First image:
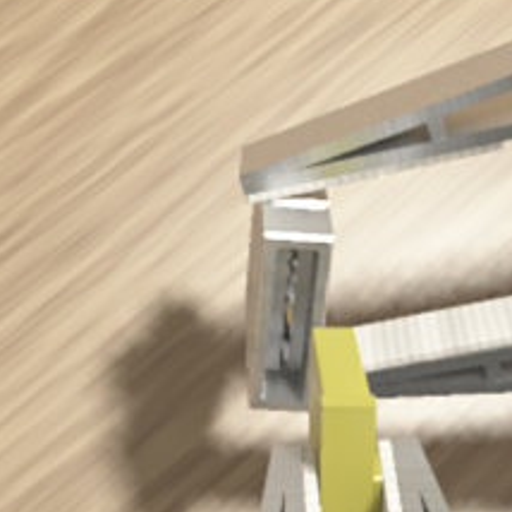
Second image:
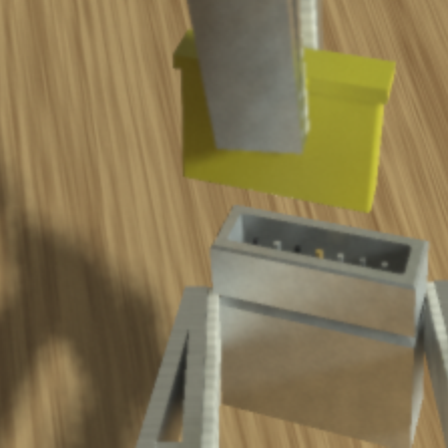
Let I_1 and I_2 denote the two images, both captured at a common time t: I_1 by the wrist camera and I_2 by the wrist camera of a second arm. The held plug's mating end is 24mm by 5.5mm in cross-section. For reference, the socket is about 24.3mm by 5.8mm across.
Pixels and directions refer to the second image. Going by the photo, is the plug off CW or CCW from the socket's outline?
It's off 4° CCW.

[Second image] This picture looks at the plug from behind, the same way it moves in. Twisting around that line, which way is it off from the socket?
Counterclockwise.

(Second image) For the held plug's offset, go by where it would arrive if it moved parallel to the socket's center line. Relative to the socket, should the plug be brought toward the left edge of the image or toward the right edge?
It should be brought toward the right edge.

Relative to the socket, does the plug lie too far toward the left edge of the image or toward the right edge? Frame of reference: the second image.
It lies too far toward the left edge.

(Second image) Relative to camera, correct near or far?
Far

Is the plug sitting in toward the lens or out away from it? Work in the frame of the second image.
in

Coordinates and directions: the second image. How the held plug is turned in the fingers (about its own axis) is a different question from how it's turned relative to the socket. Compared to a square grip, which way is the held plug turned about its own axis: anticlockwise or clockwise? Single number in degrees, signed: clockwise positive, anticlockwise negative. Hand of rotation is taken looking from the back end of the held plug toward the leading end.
3
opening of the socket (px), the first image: [290, 327]
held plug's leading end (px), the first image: [330, 411]
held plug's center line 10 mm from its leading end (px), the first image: [338, 459]
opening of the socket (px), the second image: [318, 242]
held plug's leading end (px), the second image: [278, 182]
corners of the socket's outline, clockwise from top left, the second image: [240, 212], [412, 245], [404, 275], [226, 239]
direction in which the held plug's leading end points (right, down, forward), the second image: [-0.01, 0.88, 0.47]
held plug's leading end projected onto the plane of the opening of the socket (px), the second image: [281, 261]
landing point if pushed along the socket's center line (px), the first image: [322, 352]
